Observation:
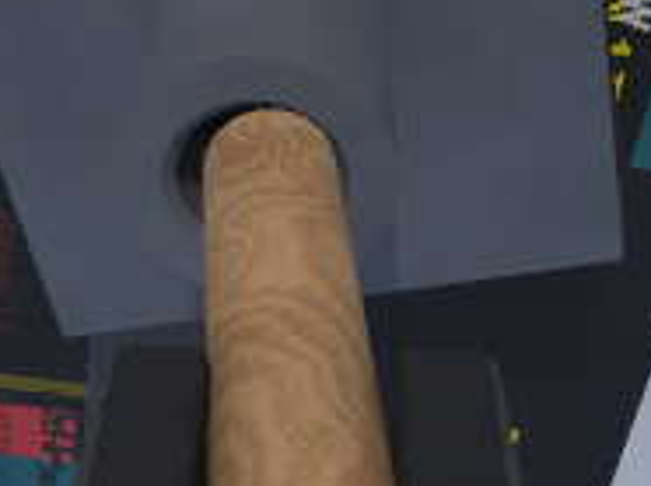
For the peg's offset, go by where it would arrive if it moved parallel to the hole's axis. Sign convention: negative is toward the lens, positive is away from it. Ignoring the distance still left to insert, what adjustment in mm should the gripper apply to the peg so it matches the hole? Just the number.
4.1

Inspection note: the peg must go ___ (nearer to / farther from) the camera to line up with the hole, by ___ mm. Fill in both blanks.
Farther from, 4.1 mm

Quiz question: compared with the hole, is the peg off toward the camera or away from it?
Toward it

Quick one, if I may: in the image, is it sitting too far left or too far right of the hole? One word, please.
right

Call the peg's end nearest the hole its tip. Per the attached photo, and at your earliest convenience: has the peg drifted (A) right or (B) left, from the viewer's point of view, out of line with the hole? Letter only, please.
A

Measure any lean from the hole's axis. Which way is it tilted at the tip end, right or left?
left

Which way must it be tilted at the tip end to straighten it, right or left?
right

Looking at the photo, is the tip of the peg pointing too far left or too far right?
It's pointing too far left.
